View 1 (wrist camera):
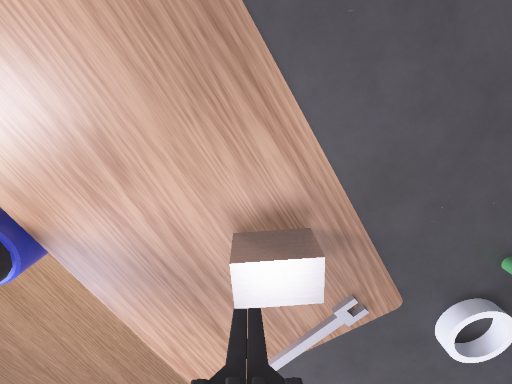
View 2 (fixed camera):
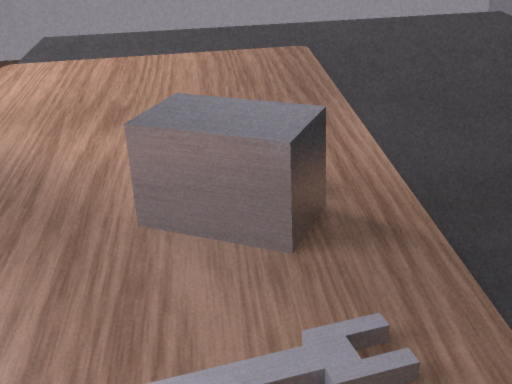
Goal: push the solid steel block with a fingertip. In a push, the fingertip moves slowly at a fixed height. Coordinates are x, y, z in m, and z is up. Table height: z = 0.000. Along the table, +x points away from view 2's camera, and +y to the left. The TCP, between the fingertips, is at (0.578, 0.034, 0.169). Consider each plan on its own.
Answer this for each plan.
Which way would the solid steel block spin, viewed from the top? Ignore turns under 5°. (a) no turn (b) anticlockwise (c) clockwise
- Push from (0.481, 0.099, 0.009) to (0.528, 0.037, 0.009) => c
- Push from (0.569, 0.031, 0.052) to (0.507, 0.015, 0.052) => c
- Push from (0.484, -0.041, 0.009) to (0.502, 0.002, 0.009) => a
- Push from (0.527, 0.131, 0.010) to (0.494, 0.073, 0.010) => b
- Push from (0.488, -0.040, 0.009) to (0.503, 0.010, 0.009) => a
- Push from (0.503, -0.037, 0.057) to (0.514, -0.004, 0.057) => b
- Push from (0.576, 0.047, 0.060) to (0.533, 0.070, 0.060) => b
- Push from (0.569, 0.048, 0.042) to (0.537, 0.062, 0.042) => b
